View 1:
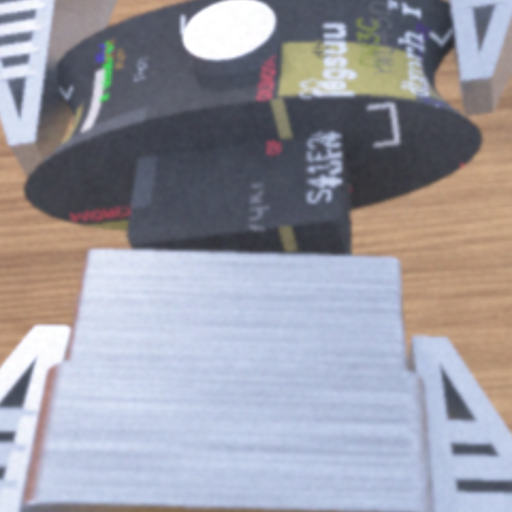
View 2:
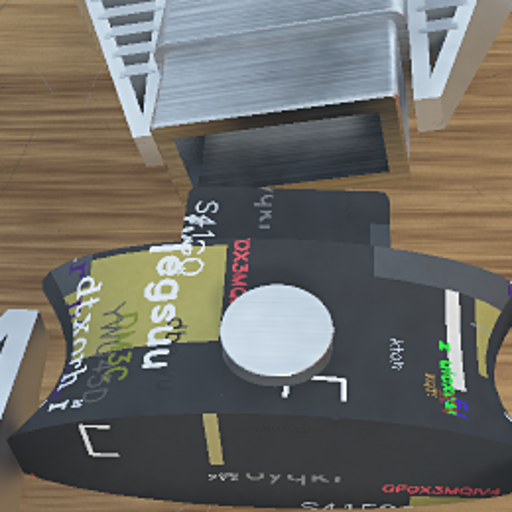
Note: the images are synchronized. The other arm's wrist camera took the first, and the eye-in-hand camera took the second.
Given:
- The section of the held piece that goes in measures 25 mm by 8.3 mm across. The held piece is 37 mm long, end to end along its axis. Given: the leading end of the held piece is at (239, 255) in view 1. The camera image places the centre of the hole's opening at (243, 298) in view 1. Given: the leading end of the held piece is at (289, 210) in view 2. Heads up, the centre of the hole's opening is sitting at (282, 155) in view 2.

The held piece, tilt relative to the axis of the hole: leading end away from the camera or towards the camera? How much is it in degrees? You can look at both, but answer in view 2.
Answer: 0°
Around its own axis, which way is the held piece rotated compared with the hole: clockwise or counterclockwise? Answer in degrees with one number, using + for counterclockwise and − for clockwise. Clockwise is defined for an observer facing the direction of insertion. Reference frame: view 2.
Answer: -12
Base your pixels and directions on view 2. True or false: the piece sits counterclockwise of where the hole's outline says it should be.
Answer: False.
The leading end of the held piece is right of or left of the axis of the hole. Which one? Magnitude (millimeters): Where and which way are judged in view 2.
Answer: Right, 1 mm
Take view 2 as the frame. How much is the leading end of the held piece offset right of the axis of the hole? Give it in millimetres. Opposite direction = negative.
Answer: 1
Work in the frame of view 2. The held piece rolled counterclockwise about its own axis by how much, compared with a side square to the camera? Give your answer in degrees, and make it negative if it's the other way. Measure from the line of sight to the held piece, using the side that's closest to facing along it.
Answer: 3
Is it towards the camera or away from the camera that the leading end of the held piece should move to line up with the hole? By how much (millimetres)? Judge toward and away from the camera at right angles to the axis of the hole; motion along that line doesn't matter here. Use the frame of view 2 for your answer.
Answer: Towards, 2 mm
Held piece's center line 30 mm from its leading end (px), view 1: (250, 87)
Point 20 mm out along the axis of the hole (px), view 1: (251, 169)
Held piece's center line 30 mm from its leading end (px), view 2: (277, 411)
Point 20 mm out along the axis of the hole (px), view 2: (274, 271)
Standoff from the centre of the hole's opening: 8 mm
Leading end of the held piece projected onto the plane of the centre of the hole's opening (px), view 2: (292, 167)
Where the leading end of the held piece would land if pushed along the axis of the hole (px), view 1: (236, 310)
